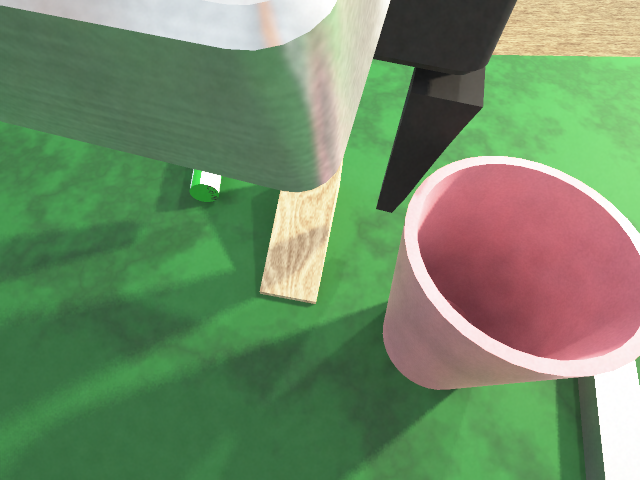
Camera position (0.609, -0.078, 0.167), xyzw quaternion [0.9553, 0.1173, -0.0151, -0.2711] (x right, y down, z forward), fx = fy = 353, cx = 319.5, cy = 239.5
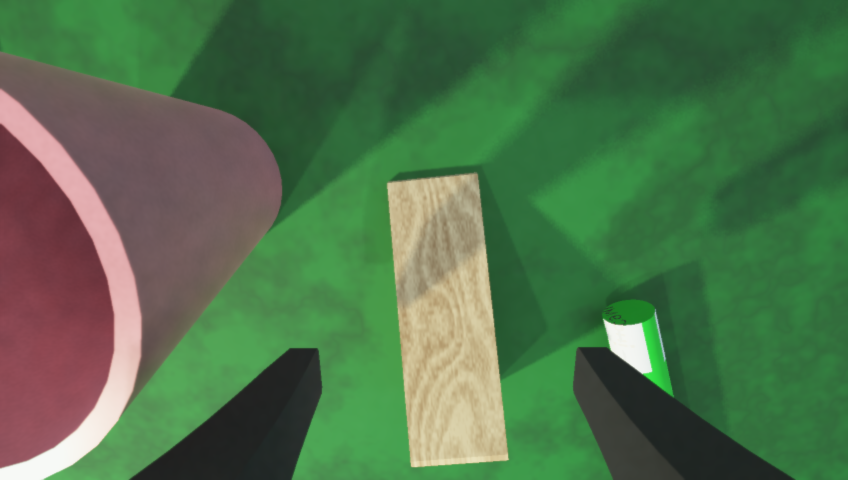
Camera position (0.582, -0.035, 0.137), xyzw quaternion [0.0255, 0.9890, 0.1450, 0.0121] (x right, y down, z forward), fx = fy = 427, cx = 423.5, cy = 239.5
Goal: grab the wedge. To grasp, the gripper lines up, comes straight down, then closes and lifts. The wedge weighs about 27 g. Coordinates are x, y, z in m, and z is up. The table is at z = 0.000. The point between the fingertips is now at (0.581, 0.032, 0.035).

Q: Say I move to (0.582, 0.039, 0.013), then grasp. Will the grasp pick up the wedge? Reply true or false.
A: true

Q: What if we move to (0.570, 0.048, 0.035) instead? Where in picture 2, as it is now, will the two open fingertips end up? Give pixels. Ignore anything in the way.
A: (368, 415) and (613, 414)

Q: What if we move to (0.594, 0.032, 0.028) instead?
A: (283, 356) and (522, 355)

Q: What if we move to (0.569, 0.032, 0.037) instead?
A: (364, 370) and (623, 369)

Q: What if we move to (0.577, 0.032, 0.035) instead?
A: (336, 368) and (590, 367)

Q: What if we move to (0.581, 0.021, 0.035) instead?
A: (315, 333) and (576, 331)

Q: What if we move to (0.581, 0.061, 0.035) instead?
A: (332, 454) and (569, 454)
